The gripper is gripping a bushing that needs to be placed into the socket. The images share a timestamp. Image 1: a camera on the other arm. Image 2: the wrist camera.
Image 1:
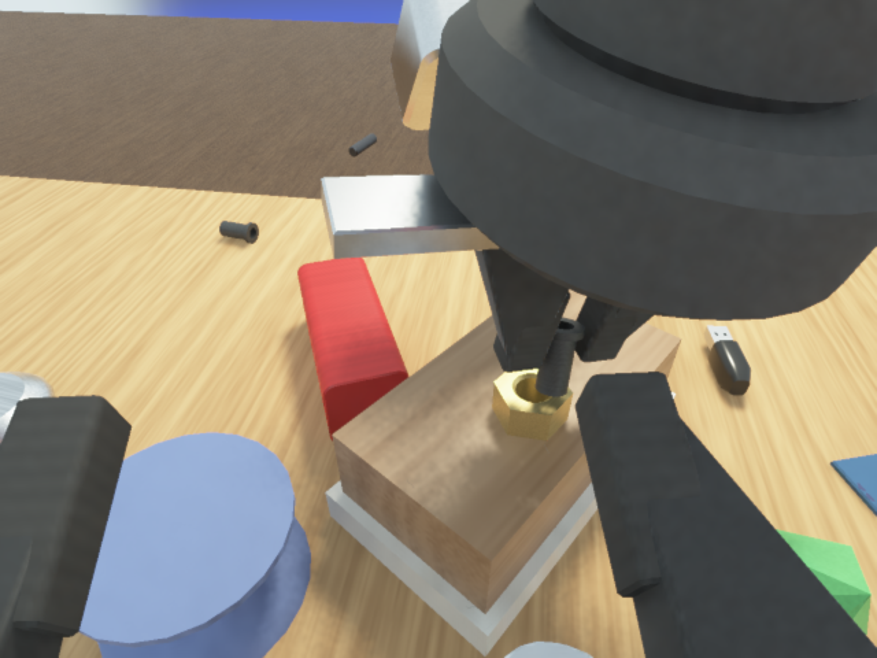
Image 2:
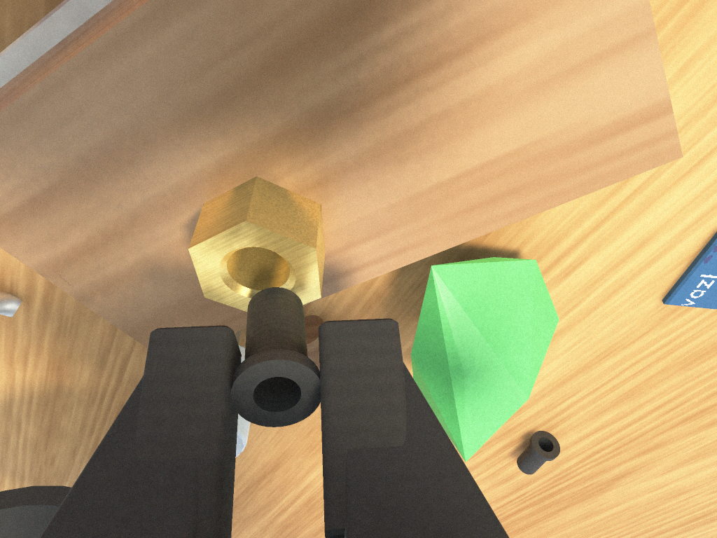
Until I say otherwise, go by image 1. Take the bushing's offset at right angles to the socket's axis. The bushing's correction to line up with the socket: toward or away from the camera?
Away
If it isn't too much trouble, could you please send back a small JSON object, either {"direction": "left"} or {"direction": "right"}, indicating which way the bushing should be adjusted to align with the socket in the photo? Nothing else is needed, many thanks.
{"direction": "left"}
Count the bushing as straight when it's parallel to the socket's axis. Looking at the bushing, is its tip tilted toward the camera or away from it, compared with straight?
toward
